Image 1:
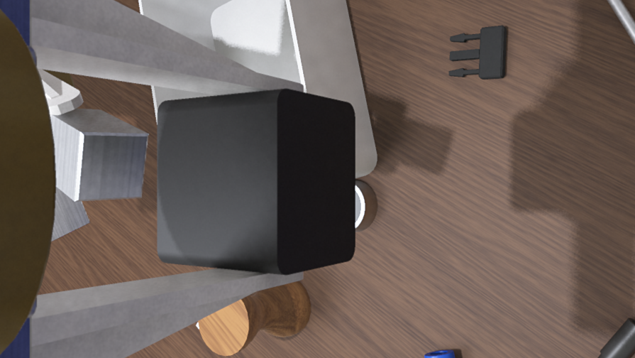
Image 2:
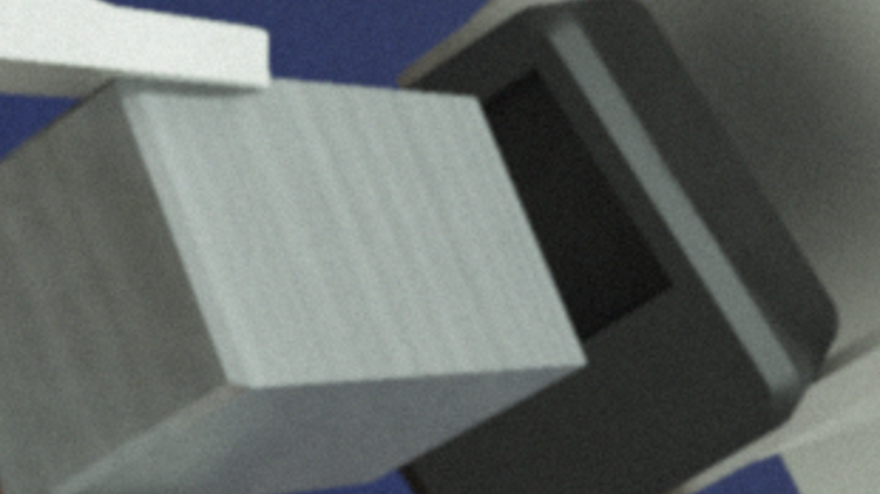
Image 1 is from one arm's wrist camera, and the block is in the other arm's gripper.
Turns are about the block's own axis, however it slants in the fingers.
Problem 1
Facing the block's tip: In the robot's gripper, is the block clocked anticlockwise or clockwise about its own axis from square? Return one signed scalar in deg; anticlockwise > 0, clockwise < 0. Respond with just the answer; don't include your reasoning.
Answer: -25
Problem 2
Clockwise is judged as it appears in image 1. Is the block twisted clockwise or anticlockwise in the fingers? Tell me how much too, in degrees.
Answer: Clockwise, 25°
